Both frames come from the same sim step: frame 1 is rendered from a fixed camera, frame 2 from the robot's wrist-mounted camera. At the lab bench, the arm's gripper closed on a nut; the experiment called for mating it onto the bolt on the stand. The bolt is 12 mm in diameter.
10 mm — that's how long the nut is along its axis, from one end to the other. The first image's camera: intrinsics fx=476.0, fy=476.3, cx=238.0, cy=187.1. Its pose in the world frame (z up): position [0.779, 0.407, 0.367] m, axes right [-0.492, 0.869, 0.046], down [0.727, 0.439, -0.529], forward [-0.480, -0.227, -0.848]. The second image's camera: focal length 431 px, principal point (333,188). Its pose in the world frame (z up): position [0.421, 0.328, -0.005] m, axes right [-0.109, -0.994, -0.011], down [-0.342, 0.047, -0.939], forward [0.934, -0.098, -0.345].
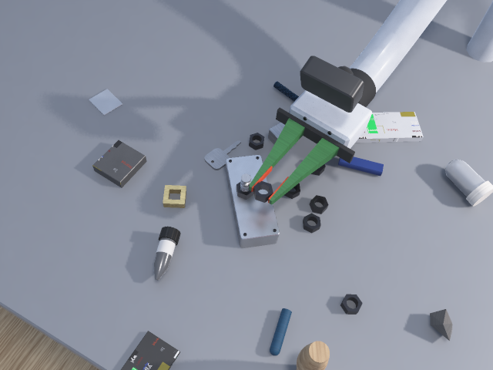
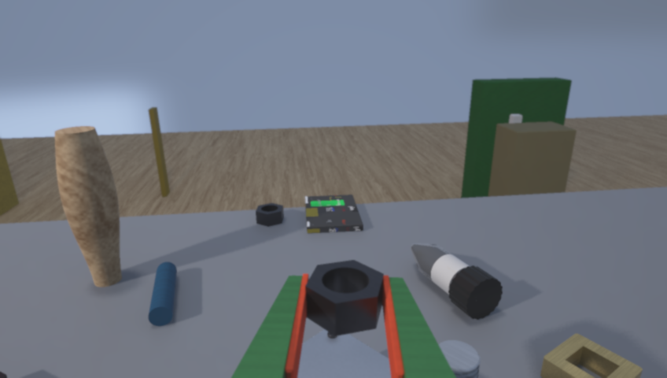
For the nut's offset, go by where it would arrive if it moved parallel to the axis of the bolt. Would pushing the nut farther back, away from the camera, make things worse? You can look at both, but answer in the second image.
Yes
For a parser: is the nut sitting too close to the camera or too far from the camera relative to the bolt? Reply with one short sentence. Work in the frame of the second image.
It is too far from the camera.
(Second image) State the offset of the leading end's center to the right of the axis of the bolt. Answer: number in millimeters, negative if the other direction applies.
-30.3
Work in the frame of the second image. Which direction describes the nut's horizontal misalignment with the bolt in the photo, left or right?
Left
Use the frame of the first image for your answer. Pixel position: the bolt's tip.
(246,177)
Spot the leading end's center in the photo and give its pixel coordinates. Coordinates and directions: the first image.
(262,194)
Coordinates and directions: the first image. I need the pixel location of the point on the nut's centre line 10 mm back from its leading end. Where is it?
(263,189)
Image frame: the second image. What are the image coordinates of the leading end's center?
(345,311)
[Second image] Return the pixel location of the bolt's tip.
(457,354)
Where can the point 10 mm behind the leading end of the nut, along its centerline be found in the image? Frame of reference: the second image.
(345,280)
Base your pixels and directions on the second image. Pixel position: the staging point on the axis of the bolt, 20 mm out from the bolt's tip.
(464,288)
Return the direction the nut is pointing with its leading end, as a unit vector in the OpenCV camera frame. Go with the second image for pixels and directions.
[0.00, 0.94, 0.35]
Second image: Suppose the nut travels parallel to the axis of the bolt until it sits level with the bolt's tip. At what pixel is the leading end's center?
(345,329)
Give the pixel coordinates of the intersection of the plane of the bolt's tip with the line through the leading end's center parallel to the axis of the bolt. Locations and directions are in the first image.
(262,197)
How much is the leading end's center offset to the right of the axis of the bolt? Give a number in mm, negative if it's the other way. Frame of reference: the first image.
+20.8
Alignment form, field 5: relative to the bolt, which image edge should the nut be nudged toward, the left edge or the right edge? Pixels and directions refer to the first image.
Left edge
